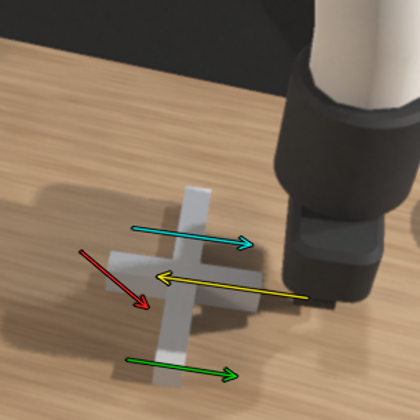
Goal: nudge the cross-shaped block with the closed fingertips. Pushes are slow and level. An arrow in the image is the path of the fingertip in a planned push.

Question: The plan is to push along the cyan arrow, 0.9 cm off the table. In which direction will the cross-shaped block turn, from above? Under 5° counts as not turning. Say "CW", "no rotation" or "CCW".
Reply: CW
